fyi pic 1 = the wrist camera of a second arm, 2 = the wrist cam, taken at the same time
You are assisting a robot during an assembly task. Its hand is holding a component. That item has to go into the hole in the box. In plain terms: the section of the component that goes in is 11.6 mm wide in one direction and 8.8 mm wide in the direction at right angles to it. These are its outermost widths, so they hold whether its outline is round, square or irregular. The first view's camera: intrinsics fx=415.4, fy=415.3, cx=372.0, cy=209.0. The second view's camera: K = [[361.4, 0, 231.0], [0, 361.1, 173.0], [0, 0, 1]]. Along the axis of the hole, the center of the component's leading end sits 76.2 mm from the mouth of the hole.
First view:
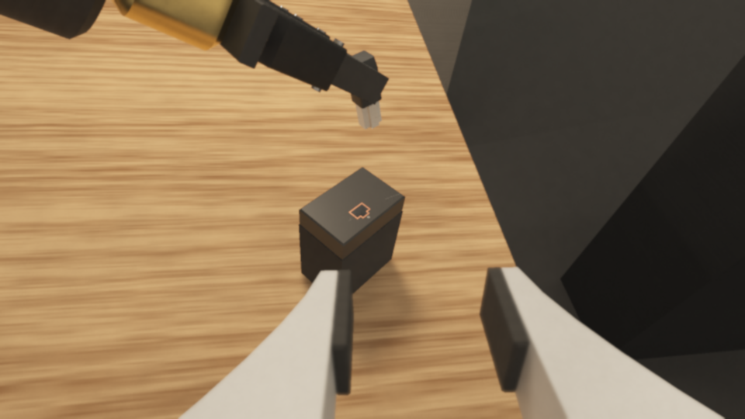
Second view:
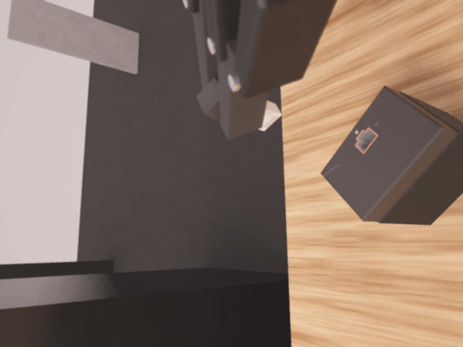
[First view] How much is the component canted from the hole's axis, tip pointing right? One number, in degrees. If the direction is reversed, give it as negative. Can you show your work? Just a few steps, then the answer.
Tip at (370, 122)
30 mm back along its center line: (363, 75)
If it were straight, that would be at (375, 76)
The difference has a component of 12.9 px left
At about 1.91 px/mm, that's 12.9 / 1.91 = 6.8 mm
Its back end leans asin(6.8 / 30) = 13° that way, so its tip points right
Answer: 13
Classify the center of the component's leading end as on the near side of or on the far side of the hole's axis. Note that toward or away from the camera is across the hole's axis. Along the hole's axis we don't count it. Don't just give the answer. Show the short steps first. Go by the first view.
The first view: tip at (370, 122), hole at (359, 210)
The second view: tip at (270, 117), hole at (366, 140)
Let g be the gap along the axis, d the offset away from the first view's camera, and s the offset to the right in the first view
s ≈ 0.3 mm
In the first view it looks 51.2 mm out along the axis: 0.66 g + 0.75 d = 51.2
In the second view it looks 1.4 mm across the axis (down is positive): 0.96 d + 0.27 s = 1.4
Solving: g = 76.0 mm, d = 1.4 mm
Answer: far side
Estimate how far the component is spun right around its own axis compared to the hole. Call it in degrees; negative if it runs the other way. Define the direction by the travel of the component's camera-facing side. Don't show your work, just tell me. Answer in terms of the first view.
-13
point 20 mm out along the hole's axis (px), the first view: (361, 191)
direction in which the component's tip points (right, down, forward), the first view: [0.13, 0.67, 0.73]
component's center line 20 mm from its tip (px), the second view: (243, 108)
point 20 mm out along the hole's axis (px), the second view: (345, 134)
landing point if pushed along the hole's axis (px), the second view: (365, 142)
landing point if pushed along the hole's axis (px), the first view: (360, 209)
